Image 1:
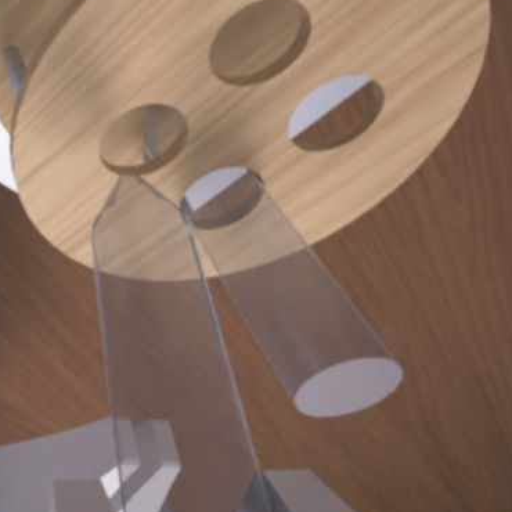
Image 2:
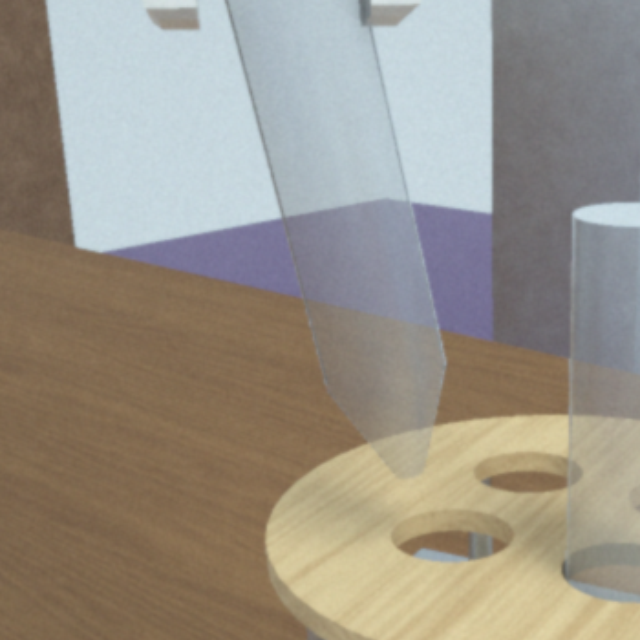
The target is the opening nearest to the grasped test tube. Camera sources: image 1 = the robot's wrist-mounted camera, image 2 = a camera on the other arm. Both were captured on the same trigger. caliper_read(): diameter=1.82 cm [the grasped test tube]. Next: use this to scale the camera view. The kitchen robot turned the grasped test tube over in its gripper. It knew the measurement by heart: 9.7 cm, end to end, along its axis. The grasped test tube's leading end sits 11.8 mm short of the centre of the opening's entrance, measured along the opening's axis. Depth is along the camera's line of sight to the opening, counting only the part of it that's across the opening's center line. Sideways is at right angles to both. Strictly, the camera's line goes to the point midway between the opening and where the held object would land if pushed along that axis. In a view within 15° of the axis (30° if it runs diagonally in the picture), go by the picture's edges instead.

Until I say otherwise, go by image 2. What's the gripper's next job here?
Swing the grasped test tube's tail end 10.8° right and 2.7° away from the camera, pivoting on its tip. Shift the grasped test tube 6.5 mm right and 2.4 mm away from the camera. Then slide it straight in.
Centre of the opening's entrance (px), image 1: (143, 141)
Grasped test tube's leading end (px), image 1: (129, 180)
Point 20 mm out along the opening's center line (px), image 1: (177, 198)
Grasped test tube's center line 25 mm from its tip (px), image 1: (145, 265)
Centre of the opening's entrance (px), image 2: (452, 534)
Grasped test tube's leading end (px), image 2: (409, 472)
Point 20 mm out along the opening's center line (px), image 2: (450, 416)
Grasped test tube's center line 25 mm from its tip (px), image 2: (373, 321)
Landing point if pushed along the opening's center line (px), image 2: (411, 542)
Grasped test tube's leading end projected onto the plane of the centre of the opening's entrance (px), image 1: (111, 147)
